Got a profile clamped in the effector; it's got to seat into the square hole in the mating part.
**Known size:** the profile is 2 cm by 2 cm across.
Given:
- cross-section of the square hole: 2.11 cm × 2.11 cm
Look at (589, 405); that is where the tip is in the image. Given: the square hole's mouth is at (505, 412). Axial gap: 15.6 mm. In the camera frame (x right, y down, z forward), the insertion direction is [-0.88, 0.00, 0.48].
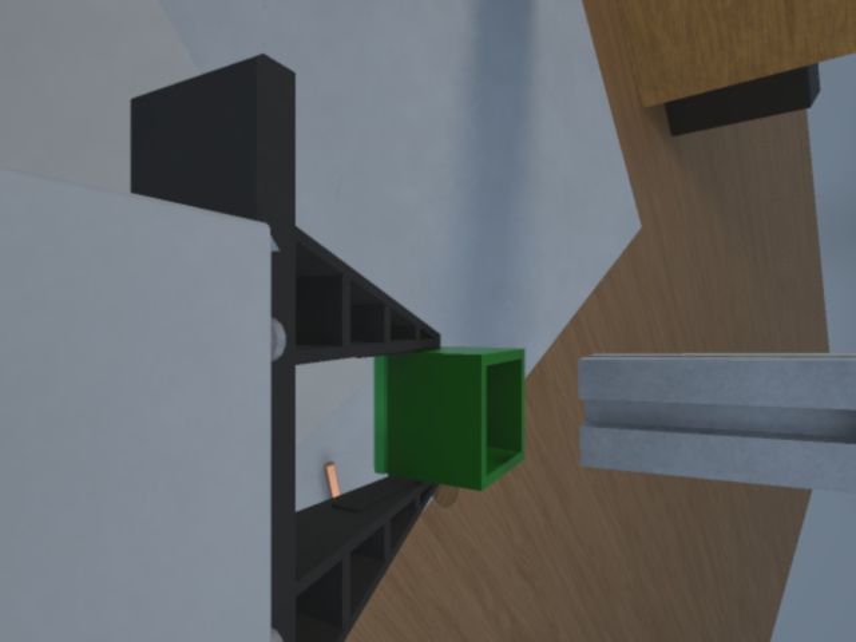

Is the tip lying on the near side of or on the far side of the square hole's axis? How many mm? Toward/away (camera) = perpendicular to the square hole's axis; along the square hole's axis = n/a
far side, 6 mm

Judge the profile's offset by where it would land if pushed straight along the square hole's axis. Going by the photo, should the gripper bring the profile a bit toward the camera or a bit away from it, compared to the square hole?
A bit toward the camera, 6 mm.

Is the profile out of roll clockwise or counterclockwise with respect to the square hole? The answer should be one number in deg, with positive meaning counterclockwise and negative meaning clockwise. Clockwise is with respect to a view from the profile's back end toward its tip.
0

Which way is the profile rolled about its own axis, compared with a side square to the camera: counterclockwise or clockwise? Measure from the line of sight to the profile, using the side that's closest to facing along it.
counterclockwise

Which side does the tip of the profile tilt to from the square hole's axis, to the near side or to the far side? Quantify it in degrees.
near side, 1 degree

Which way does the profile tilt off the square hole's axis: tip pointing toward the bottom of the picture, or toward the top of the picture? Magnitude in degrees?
down, 2 degrees

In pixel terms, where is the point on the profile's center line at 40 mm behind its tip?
(833, 415)

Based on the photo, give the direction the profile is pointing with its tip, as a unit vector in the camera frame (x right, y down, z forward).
[-0.88, 0.03, 0.47]

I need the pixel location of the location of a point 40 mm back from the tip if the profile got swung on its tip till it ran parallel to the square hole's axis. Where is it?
(834, 423)

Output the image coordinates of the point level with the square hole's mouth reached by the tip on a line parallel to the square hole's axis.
(516, 399)

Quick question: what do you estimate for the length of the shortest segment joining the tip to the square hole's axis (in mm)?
7 mm
